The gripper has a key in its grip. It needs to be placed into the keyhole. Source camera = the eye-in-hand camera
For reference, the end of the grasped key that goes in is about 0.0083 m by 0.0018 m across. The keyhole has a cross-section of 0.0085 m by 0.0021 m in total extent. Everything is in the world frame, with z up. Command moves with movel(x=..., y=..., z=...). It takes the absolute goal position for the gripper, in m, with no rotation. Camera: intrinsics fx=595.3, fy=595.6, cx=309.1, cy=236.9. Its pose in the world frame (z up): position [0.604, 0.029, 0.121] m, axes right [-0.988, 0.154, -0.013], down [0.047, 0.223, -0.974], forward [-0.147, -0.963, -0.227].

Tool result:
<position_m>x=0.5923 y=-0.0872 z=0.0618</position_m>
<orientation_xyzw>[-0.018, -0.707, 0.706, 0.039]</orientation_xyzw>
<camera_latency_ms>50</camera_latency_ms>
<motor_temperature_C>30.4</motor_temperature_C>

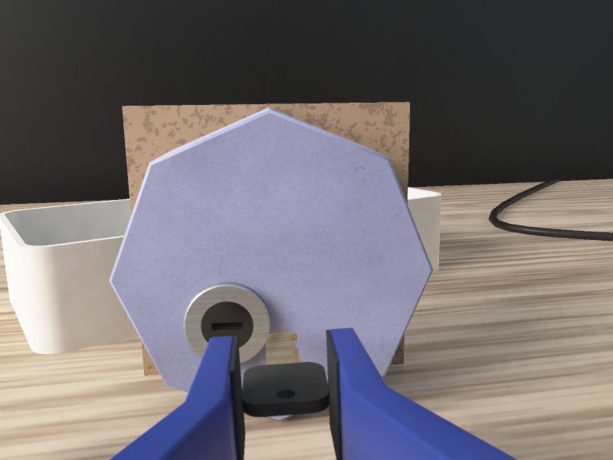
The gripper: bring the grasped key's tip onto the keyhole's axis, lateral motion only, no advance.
movel(x=0.6069, y=-0.0884, z=0.0631)
